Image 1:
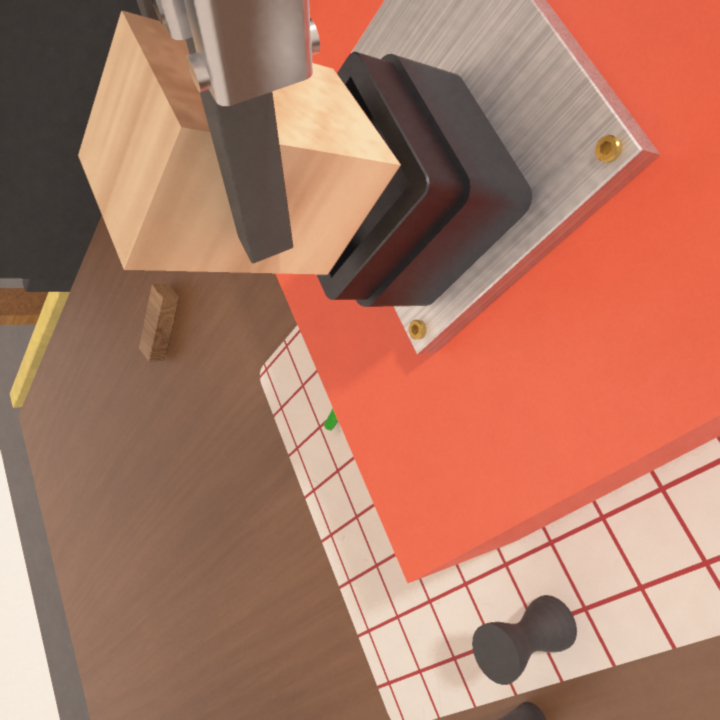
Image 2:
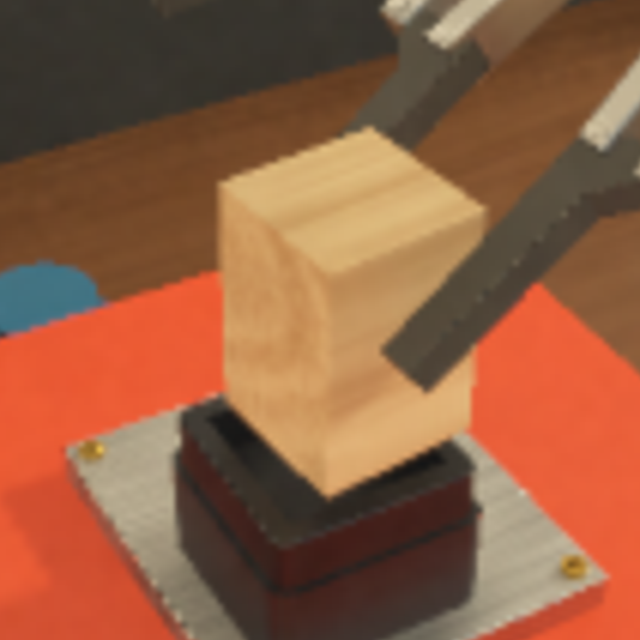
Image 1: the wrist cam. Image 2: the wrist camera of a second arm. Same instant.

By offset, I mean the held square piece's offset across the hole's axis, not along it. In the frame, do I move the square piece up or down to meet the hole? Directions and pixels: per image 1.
down
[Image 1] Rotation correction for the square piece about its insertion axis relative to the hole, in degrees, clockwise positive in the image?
+6
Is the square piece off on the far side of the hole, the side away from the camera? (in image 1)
No
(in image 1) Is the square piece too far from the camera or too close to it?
Too close to the camera, by 4.2 mm.
